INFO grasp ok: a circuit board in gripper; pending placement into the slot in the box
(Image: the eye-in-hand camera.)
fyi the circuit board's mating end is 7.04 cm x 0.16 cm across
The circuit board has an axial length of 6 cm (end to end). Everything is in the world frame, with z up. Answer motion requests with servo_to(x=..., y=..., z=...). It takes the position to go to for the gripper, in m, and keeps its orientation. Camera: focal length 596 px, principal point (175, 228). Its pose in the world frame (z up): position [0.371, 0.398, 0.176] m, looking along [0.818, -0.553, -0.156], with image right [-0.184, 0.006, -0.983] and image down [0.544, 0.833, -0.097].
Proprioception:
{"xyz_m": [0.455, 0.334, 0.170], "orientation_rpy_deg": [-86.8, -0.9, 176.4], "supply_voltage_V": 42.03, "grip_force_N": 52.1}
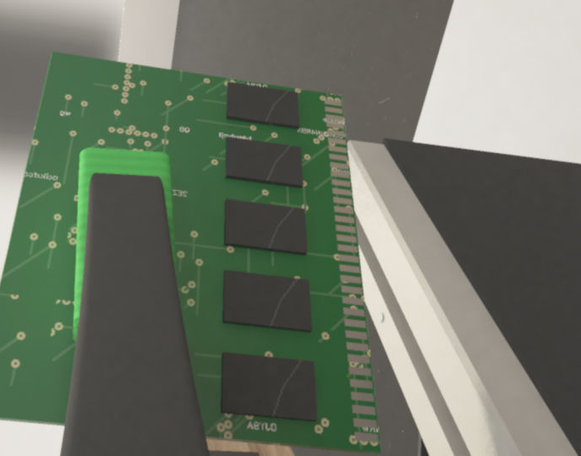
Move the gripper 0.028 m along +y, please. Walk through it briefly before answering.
Now at [0.455, 0.334, 0.170]
Move by [0.000, 0.028, 0.000]
x: 0.455 + 0.000 = 0.455
y: 0.334 + 0.028 = 0.362
z: 0.170 + 0.000 = 0.170
Final answer: servo_to(x=0.455, y=0.362, z=0.170)
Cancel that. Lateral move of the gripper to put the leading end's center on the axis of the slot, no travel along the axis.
servo_to(x=0.469, y=0.337, z=0.170)
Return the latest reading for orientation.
[-86.8, -0.9, 176.4]
